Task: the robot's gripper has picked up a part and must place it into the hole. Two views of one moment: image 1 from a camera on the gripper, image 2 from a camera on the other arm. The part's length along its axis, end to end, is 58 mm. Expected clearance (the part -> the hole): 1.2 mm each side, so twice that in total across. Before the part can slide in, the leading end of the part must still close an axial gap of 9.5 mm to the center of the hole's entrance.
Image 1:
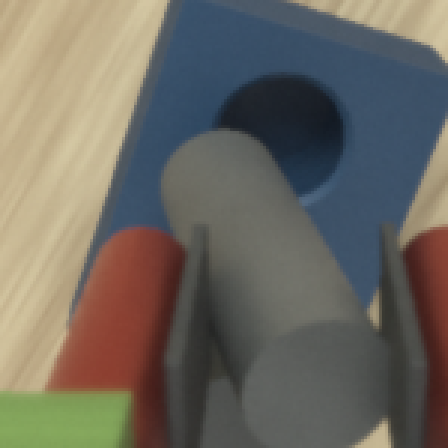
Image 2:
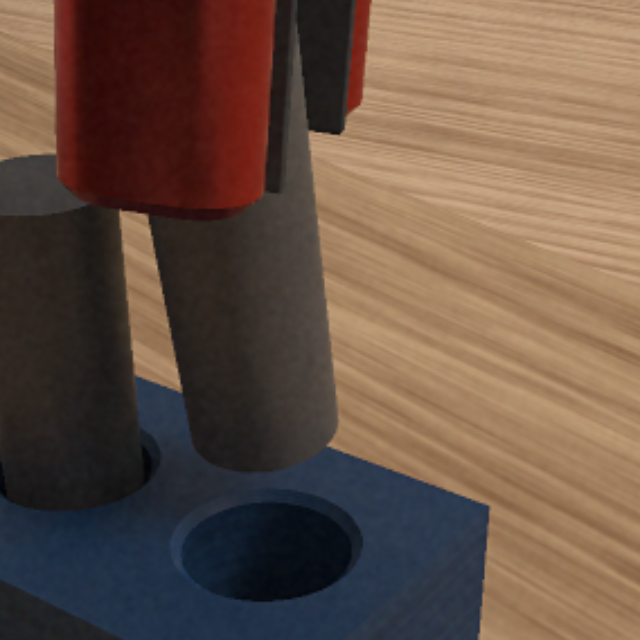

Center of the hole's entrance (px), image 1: [281, 143]
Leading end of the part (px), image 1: [219, 186]
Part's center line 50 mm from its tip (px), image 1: [303, 355]
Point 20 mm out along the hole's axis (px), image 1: [297, 187]
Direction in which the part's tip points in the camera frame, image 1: [-0.17, -0.41, 0.90]
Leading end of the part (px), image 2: [264, 425]
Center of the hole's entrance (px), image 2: [266, 542]
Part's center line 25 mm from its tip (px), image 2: [236, 242]
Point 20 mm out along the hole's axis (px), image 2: [261, 395]
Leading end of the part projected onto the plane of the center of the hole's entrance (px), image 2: [266, 490]
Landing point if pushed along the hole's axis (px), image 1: [215, 165]
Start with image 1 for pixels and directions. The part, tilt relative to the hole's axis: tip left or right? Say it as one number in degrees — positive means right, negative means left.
-6
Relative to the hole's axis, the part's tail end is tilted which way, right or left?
Right
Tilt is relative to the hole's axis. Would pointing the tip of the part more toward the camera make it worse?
Yes
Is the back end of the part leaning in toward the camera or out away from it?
away
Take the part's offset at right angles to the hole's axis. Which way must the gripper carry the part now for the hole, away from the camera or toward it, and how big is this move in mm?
Toward the camera, 1 mm.
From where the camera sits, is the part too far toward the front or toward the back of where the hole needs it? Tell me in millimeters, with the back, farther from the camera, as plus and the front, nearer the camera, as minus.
+1 mm
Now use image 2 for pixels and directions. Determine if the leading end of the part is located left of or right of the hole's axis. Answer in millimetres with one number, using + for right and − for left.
0
